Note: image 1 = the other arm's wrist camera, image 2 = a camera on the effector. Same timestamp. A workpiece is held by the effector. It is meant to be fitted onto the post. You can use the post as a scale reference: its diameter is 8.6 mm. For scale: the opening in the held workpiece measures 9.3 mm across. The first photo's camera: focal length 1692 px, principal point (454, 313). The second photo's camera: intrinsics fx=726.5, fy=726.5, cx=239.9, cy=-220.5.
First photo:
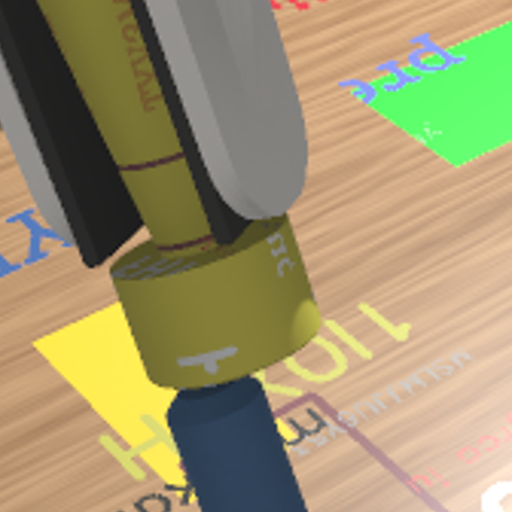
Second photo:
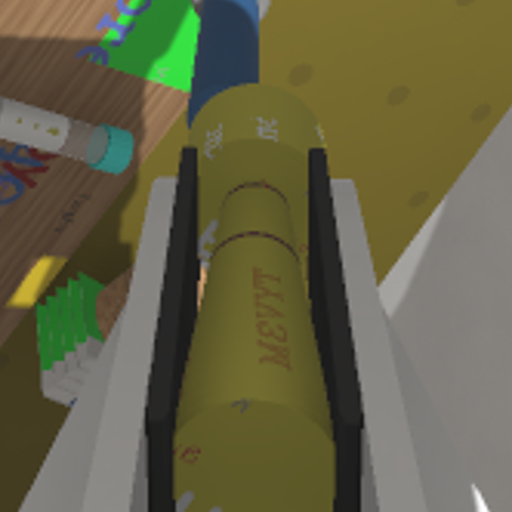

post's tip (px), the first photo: (207, 384)
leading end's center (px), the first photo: (235, 350)
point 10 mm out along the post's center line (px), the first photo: (168, 277)
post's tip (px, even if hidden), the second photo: (222, 127)
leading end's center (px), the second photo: (256, 145)
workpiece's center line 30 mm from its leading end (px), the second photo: (253, 423)
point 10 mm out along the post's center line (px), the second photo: (218, 193)
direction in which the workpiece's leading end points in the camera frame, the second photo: [0.03, -0.14, 0.99]
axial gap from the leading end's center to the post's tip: 3 mm
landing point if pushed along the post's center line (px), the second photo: (255, 128)
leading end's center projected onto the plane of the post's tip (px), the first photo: (246, 379)
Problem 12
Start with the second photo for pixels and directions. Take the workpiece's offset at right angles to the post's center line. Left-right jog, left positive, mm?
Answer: 4 mm
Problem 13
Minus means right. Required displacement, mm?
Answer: 4 mm
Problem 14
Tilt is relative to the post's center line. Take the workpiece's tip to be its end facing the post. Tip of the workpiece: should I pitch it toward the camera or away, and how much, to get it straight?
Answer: Toward, 2.6°
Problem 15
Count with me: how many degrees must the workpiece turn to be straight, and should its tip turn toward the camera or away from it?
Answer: 2.6 degrees, toward the camera.
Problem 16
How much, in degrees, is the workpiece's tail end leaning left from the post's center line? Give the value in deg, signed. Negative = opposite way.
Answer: 0.7
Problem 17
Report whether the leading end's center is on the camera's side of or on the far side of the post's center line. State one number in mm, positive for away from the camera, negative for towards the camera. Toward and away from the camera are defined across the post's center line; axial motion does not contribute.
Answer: 0
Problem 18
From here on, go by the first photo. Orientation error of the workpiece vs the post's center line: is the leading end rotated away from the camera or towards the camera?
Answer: towards
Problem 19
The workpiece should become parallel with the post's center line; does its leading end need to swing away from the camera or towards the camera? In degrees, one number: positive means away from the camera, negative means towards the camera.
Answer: 2.6
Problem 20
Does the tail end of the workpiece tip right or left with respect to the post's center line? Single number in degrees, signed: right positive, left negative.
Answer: 0.8
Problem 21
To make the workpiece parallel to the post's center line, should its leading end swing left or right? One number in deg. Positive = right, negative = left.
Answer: 0.8
